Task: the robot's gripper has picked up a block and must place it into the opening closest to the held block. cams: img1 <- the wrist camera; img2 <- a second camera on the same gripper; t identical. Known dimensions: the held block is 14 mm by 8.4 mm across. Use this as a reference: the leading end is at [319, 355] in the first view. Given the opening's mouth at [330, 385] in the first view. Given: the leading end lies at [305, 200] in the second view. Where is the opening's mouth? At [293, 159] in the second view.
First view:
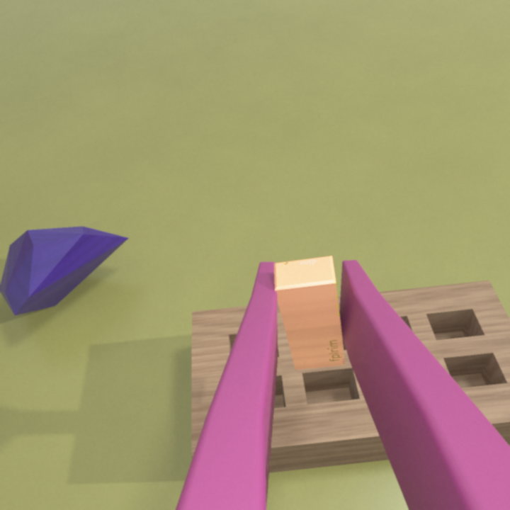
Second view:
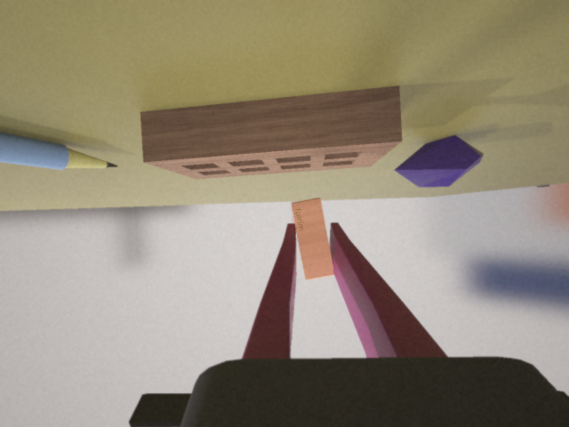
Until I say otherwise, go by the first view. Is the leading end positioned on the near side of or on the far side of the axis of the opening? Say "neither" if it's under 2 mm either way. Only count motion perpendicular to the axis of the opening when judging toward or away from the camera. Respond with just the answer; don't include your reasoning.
neither

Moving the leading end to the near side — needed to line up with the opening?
No

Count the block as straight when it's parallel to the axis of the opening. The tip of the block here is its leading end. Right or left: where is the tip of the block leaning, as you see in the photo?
right

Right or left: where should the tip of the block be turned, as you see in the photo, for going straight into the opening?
left

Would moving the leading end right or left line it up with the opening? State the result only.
Right

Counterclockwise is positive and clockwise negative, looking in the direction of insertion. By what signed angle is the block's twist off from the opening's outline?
-5°

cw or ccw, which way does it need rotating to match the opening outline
ccw

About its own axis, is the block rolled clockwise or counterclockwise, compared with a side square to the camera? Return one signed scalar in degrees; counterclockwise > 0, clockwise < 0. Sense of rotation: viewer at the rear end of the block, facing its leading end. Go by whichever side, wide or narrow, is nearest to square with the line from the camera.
-4
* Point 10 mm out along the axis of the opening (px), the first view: [332, 370]
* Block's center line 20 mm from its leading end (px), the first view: [311, 315]
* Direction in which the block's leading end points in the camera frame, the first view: [0.19, 0.67, 0.72]
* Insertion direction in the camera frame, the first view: [0.06, 0.66, 0.75]
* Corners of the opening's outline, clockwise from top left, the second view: [275, 158], [310, 155], [310, 160], [278, 163]
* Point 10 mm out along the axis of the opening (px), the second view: [294, 180]
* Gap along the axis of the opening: 20.1 mm
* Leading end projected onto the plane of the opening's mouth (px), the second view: [302, 158]
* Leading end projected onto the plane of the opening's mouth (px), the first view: [316, 387]
